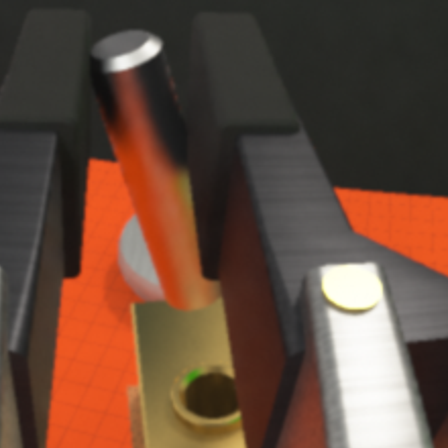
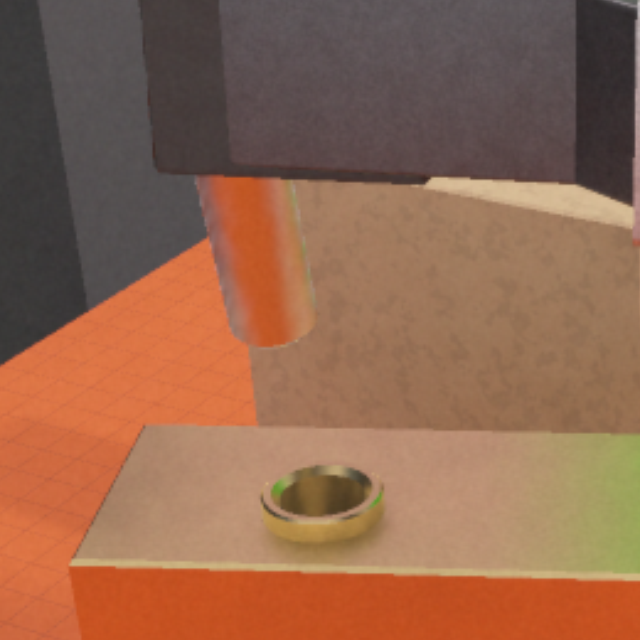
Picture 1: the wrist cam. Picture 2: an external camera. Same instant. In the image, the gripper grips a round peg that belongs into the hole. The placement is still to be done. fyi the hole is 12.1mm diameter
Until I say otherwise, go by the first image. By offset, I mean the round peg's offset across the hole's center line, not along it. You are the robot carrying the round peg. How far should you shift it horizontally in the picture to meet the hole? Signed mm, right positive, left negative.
+3 mm

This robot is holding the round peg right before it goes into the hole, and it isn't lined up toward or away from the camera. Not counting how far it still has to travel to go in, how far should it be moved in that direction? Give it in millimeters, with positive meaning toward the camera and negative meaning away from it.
+3 mm

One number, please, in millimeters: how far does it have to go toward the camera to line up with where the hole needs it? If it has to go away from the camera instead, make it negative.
+3 mm

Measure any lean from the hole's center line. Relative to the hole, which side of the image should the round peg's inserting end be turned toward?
Left

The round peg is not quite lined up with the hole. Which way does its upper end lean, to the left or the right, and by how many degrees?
To the left, 12°
